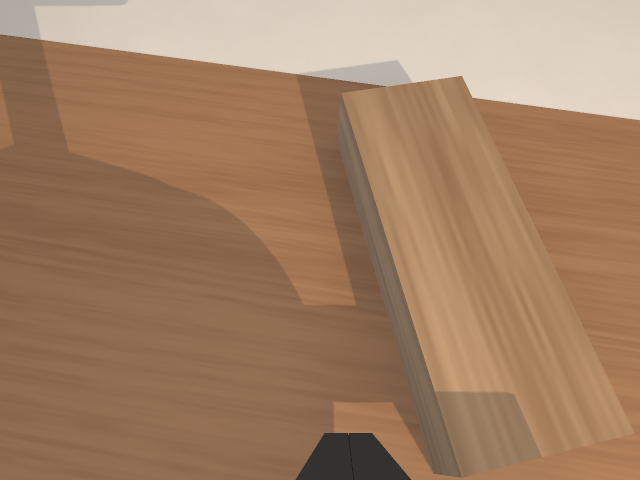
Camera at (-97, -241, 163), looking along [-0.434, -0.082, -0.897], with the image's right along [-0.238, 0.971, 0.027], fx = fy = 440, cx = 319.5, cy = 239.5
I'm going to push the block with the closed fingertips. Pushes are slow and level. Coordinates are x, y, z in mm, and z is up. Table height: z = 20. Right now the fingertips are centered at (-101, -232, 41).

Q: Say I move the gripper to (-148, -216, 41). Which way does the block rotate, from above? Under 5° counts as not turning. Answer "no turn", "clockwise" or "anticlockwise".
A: anticlockwise

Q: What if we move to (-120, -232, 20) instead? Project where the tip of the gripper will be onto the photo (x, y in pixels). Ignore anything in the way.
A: (353, 385)
